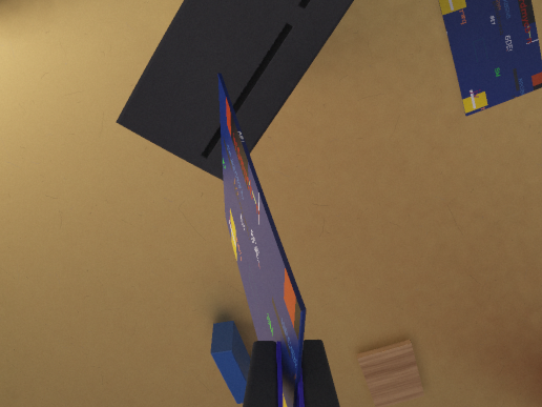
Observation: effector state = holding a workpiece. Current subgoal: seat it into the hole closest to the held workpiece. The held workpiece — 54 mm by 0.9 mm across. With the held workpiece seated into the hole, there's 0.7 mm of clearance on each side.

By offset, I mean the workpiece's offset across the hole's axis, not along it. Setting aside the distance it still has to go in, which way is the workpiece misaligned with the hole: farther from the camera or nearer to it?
Farther
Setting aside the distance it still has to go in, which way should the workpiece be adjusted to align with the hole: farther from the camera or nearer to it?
Nearer
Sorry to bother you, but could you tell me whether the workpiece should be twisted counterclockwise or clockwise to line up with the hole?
Clockwise
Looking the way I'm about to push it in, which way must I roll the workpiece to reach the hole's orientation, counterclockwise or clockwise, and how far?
Clockwise, 32.4°.
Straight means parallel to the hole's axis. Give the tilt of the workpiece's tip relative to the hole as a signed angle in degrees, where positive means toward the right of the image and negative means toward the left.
-13.2°
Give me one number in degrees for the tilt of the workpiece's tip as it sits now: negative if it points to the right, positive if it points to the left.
+13.2°
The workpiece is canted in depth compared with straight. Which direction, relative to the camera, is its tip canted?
Toward the camera
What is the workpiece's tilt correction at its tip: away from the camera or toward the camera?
The tip needs 4.6° away from the camera.
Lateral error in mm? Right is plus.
-4.9 mm
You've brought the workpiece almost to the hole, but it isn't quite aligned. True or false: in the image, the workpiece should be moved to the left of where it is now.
False
